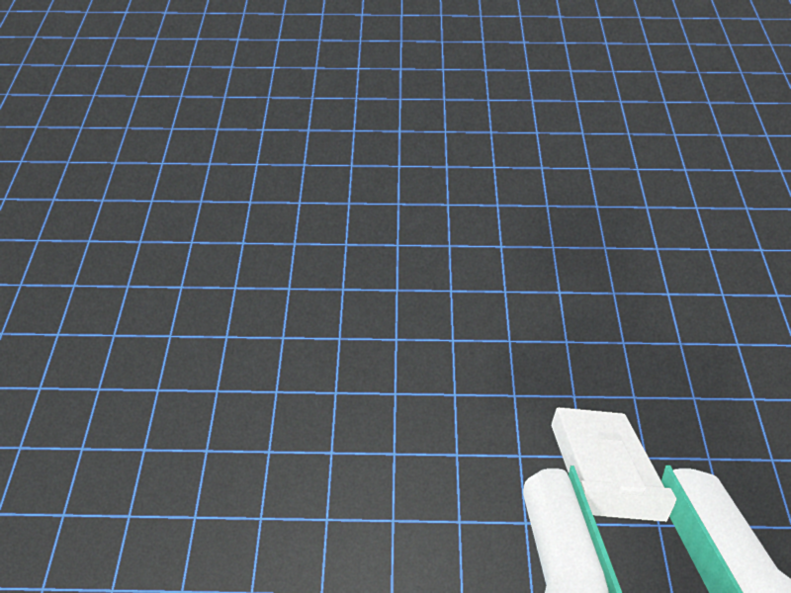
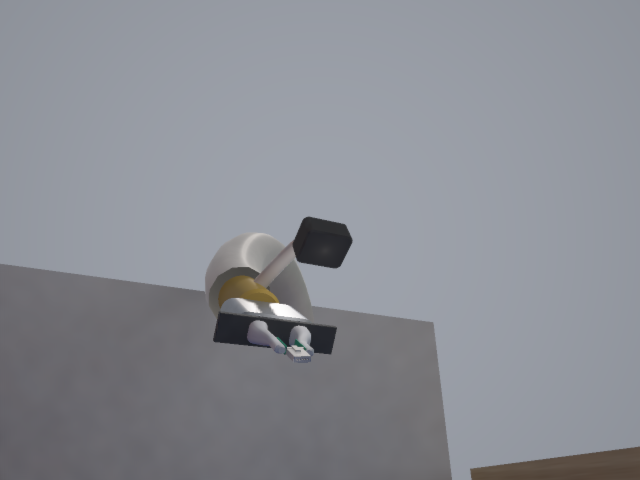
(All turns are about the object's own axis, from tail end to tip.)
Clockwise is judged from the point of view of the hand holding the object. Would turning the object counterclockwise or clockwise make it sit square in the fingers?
Counterclockwise

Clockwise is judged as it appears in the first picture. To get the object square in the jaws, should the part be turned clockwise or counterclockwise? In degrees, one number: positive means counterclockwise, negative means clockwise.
7

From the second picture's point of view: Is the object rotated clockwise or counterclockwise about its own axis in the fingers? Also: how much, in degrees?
Counterclockwise, 7°
